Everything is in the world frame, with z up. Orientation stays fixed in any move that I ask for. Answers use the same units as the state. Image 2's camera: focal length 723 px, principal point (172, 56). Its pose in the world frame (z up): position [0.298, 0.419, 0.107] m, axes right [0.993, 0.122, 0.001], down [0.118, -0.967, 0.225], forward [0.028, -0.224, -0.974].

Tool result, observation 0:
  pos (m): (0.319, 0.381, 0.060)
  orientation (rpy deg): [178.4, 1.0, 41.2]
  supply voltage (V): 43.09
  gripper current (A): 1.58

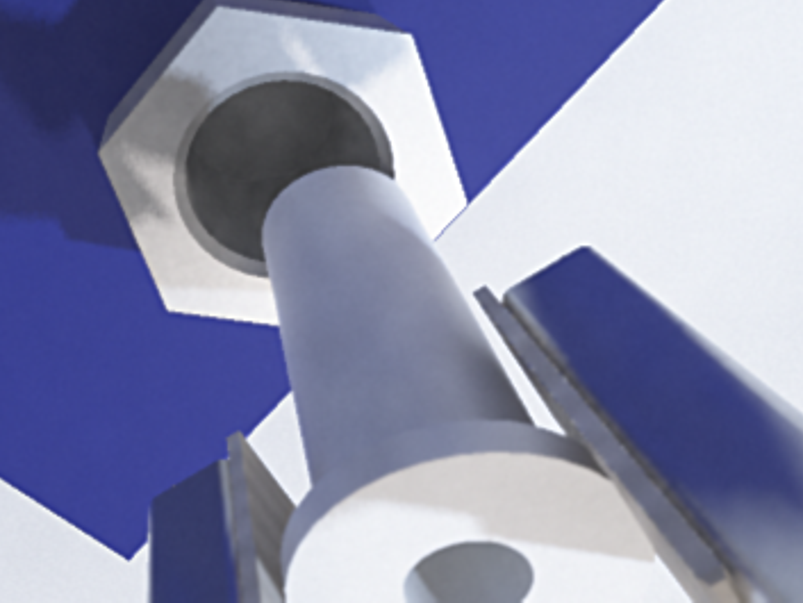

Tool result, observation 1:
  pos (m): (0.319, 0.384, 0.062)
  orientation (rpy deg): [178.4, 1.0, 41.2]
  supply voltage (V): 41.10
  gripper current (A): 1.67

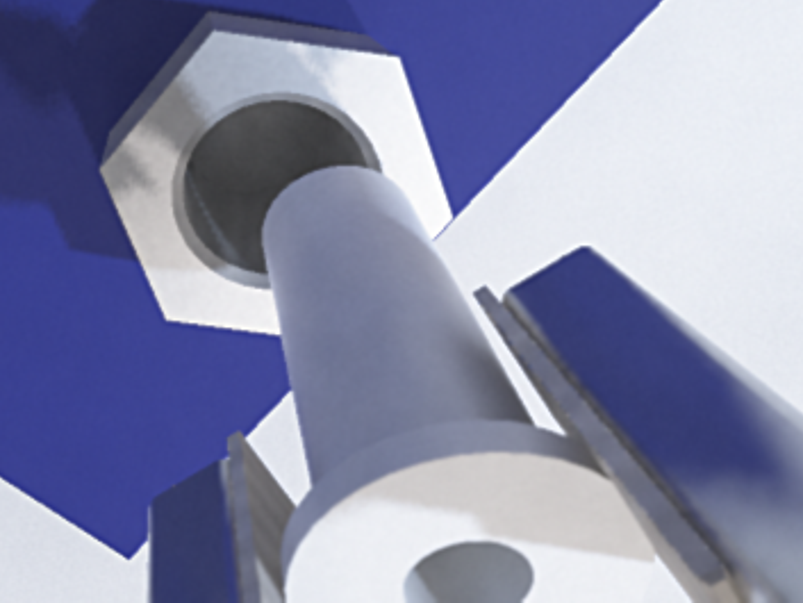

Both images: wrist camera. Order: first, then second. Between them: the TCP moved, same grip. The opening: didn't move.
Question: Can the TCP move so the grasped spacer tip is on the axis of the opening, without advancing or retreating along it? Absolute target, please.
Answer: (0.313, 0.386, 0.062)

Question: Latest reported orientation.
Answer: [178.4, 1.0, 41.2]

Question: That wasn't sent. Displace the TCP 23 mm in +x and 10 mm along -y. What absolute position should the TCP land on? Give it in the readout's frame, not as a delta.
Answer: (0.342, 0.374, 0.062)
